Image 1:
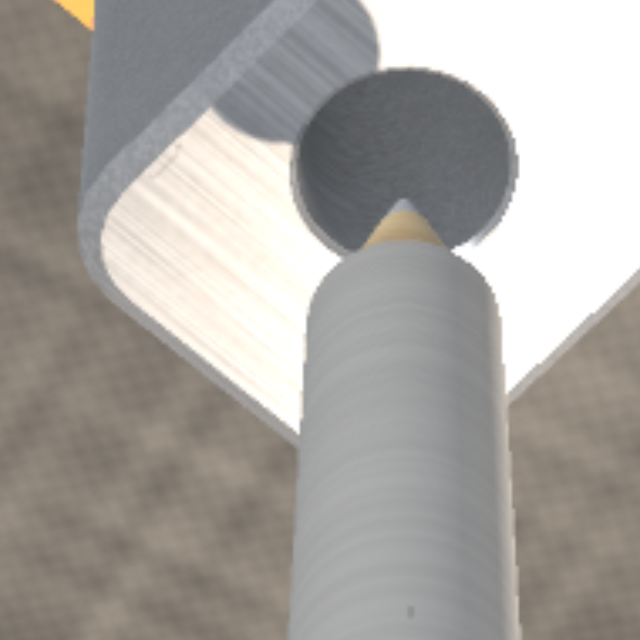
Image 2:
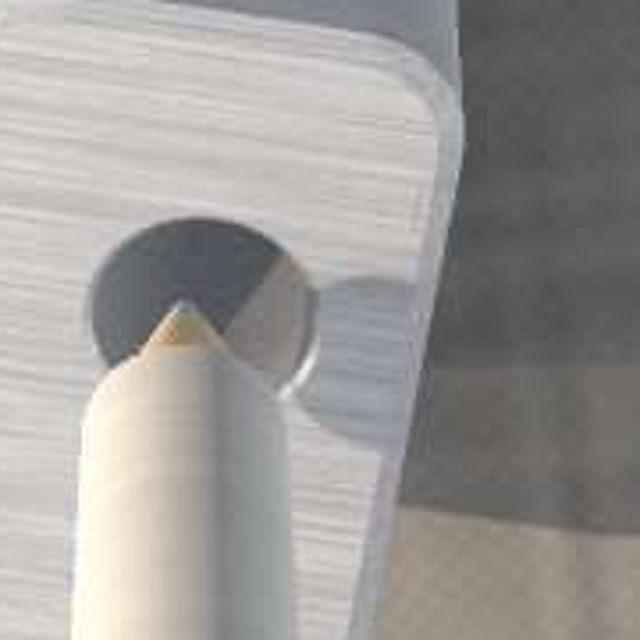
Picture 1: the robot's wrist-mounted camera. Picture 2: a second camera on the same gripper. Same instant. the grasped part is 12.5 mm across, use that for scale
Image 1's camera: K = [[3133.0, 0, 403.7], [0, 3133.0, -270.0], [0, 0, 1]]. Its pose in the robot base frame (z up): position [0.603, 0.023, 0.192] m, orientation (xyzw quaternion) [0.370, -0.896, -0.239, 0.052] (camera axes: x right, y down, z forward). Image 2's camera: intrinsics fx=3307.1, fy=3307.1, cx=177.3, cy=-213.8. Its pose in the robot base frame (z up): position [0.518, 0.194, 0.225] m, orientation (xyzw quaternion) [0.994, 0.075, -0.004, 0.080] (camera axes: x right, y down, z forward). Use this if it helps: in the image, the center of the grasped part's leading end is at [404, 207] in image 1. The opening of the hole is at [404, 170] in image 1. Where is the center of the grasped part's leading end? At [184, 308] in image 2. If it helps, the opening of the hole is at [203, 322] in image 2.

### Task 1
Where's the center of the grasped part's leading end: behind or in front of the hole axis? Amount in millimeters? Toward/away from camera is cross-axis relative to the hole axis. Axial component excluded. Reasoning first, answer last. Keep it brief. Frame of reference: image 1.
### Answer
Image 1: leading end at [404, 207], hole at [404, 170]
Image 2: leading end at [184, 308], hole at [203, 322]
Let g be the gap along the axis, d the offset away from image 1's camera, and s the offset to the right in image 1
s ≈ -0.3 mm
In image 1 it looks 2.5 mm out along the axis: 0.46 g + 0.89 d = 2.5
In image 2 it looks -0.8 mm out along the axis: 0.51 g - 0.59 d + 0.63 s = -0.8
Solving: g = 1.3 mm, d = 2.1 mm
Final answer: 2.1 mm behind
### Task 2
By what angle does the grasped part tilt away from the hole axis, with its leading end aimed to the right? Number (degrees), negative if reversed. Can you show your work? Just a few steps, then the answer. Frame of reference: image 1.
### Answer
Leading end at [404, 207]
30 mm back along its center line: [404, 444]
If it were straight, that would be at [435, 444]
The difference has a component of 30.8 px to the left
At about 16.8 px/mm, that's 30.8 / 16.8 = 1.8 mm
Its back end leans asin(1.8 / 30) = 3° that way, so its leading end points to the right
Final answer: 3
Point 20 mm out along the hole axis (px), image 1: [423, 317]
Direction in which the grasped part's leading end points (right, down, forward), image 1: [0.00, -0.33, 0.95]
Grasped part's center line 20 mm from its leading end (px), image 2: [185, 468]
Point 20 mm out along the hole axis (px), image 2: [188, 492]
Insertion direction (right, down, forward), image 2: [0.05, -0.36, 0.93]
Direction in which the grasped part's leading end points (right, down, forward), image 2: [0.00, -0.33, 0.95]
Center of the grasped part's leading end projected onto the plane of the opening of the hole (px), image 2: [185, 298]
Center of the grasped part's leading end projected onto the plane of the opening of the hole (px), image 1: [403, 198]
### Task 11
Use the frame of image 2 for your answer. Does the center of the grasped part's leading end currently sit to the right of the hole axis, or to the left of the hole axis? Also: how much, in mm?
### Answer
1.3 mm left
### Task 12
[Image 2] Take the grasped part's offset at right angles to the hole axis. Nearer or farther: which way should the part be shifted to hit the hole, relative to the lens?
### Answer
Farther
